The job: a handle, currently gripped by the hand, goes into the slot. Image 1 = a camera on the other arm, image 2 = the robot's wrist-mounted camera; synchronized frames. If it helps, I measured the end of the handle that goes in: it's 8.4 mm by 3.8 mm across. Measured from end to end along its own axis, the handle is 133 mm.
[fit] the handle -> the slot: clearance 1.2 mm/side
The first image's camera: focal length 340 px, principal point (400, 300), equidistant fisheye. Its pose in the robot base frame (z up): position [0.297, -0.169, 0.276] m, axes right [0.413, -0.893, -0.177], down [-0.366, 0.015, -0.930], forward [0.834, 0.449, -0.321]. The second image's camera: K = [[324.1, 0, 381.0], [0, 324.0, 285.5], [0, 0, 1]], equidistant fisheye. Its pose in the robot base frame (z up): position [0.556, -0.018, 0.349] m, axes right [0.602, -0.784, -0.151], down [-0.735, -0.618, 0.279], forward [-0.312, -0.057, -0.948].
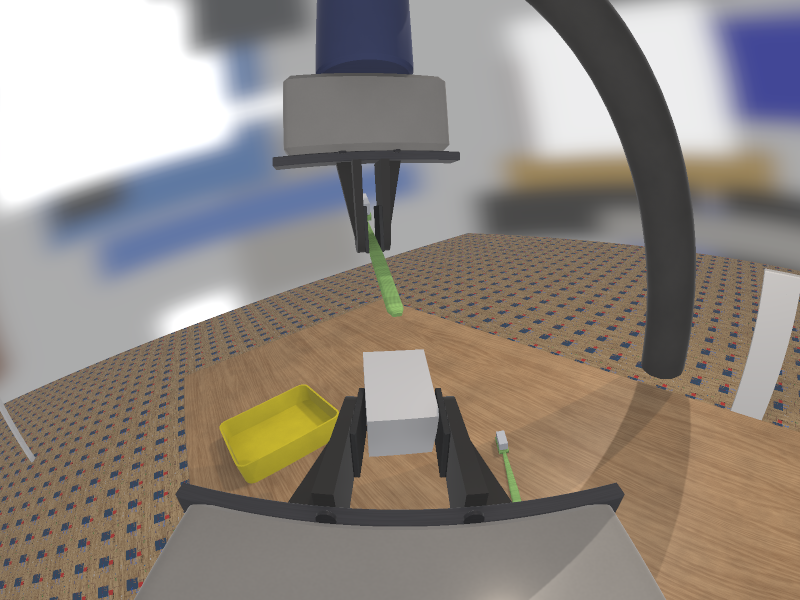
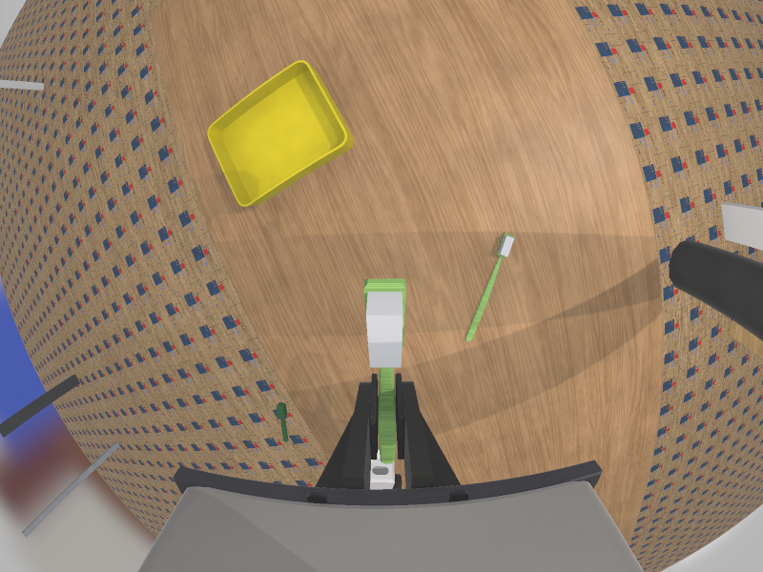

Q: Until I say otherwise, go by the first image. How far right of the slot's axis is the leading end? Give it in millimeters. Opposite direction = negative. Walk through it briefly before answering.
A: Leading end at (397, 314), slot at (399, 361)
Gap along the axis ≈ 26.1 mm
Pushed straight in, it lands at (404, 352)
Its miss has a component of 5.9 px right
Scale that way ≈ 2.34 px/mm
Offset = 5.9 / 2.34 = 2.5 mm
Final answer: 2.5
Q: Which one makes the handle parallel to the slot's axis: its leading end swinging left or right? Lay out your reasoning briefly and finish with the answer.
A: Leading end at (397, 314)
50 mm back along its center line: (378, 259)
If it were straight, that would be at (387, 264)
The difference has a component of 8.6 px left
At about 1.67 px/mm, that's 8.6 / 1.67 = 5.1 mm
Its back end leans asin(5.1 / 50) = 6° that way, so its leading end points right
Final answer: Left
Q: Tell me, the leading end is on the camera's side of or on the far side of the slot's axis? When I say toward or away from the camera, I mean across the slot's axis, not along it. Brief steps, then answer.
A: The first image: leading end at (397, 314), slot at (399, 361)
The second image: leading end at (387, 461), slot at (380, 470)
Let g be the gap along the axis, d the offset away from the first image's camera, and s the offset to the right in the first image
s ≈ 2.5 mm
In the first image it looks 22.1 mm out along the axis: 0.72 g - 0.7 d + 0.01 s = 22.1
In the second image it looks 6.1 mm out along the axis: 0.4 g + 0.92 d + 0.05 s = 6.1
Solving: g = 26.0 mm, d = -4.8 mm
Final answer: Camera's side
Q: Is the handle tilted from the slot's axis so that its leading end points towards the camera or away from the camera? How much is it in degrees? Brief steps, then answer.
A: Leading end at (397, 314)
50 mm back along its center line: (378, 259)
If it were straight, that would be at (387, 264)
The difference has a component of 7.0 px towards the camera
At about 1.46 px/mm, that's 7.0 / 1.46 = 4.8 mm
Its back end leans asin(4.8 / 50) = 6° that way, so its leading end points away from the camera
Final answer: 6° away
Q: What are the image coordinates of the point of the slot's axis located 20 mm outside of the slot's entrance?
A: (394, 331)
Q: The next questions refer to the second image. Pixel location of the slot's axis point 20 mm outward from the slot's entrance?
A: (383, 458)
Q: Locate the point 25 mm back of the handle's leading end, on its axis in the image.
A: (387, 446)
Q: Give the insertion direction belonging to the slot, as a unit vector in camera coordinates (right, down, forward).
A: [-0.10, 0.82, 0.56]
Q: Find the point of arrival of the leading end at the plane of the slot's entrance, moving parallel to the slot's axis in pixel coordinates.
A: (383, 477)
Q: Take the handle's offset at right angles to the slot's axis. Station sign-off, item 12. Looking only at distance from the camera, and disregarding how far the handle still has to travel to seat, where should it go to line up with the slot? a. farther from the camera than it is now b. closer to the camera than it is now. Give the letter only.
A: a
